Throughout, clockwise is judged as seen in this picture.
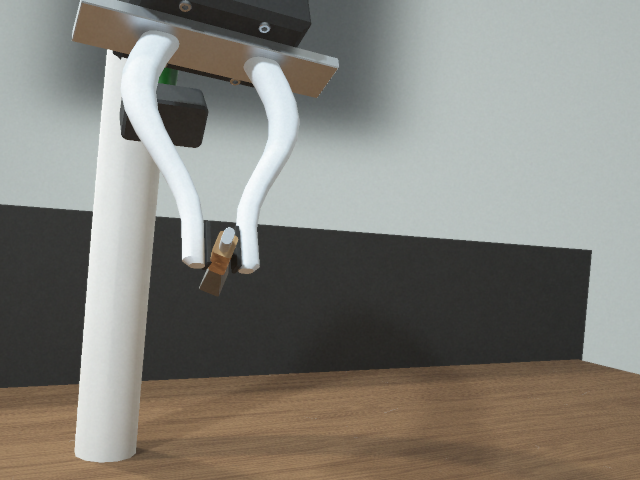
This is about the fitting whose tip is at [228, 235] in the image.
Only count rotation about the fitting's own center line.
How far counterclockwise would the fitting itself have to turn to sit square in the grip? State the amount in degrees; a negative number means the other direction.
+19
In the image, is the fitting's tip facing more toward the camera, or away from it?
Toward
